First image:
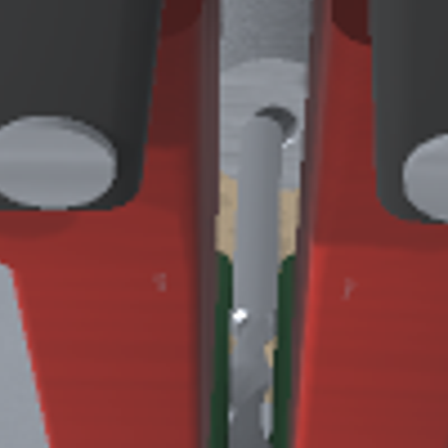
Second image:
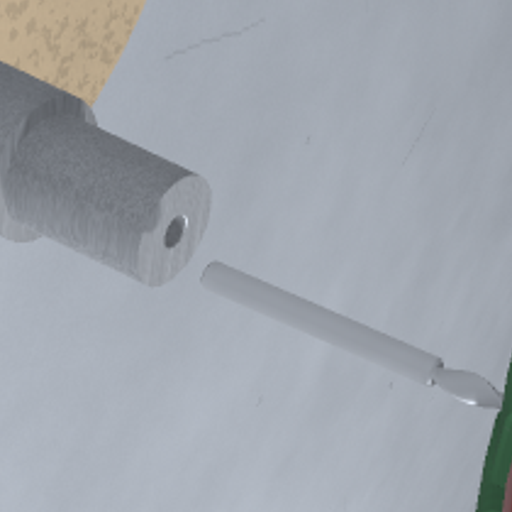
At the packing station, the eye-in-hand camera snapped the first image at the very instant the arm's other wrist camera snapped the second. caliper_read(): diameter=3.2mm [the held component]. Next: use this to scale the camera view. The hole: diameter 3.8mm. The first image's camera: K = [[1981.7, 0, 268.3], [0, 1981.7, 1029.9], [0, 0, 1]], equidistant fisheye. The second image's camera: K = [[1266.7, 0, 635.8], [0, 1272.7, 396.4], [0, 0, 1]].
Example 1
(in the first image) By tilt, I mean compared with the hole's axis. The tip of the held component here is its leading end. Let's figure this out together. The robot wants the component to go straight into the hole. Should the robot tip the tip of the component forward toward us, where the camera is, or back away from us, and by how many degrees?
Forward toward us, 2 degrees.

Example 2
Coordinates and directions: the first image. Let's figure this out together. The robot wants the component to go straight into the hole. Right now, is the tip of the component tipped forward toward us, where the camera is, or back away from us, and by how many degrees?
Back away from us, 2 degrees.

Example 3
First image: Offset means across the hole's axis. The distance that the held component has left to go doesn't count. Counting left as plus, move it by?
-1.0 mm

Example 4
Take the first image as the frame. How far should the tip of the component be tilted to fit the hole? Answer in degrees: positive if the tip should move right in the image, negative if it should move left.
+3°

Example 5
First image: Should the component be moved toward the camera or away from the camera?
away from the camera
